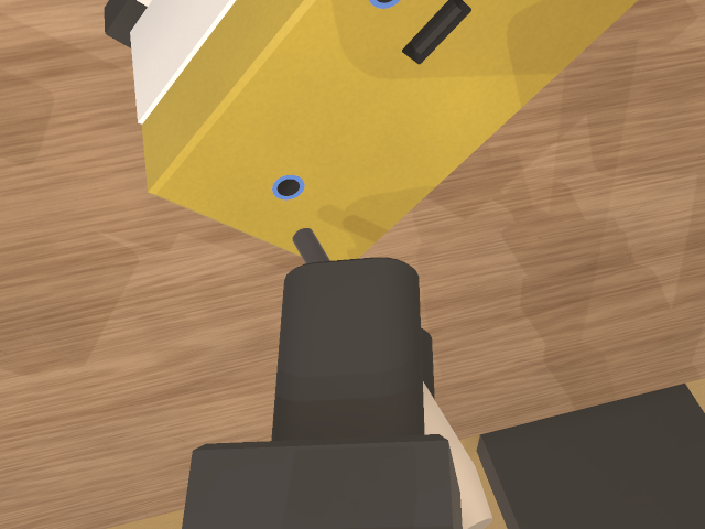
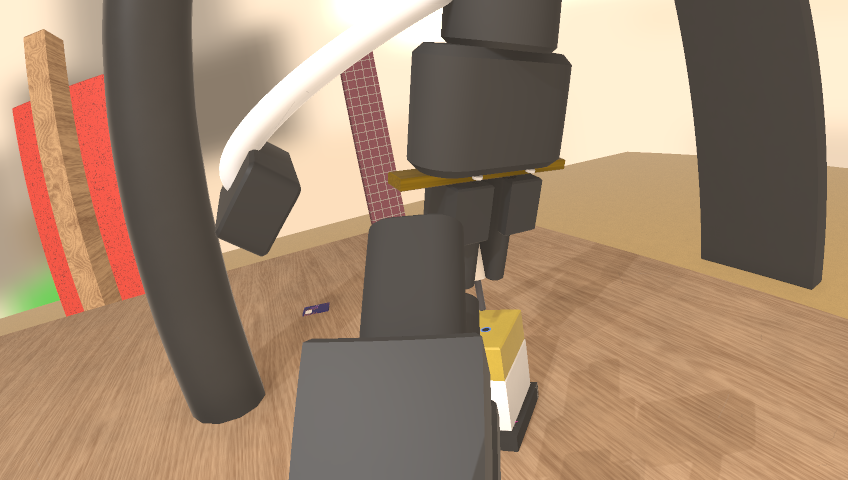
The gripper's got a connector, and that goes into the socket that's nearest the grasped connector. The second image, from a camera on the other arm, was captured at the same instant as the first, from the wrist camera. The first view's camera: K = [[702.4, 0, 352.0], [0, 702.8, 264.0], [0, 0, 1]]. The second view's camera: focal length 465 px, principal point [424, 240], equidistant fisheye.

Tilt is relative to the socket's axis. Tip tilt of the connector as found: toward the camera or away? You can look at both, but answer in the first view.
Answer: As found, the tip is tilted 5° toward the camera.
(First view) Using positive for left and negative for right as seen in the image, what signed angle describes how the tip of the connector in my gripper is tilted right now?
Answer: 11°
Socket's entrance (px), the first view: [288, 187]
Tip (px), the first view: [301, 233]
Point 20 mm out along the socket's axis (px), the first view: [310, 265]
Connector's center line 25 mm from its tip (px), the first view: [365, 344]
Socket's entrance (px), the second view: [485, 329]
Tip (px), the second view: [482, 310]
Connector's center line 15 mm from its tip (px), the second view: [478, 284]
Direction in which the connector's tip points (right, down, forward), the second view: [0.19, 0.98, 0.03]
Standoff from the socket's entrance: 12.4 mm
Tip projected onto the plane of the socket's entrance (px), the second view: [485, 329]
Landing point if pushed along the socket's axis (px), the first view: [288, 187]
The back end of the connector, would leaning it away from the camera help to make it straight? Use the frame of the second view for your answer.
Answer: No
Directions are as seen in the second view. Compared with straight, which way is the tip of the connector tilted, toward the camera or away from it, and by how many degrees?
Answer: Toward the camera, 12°
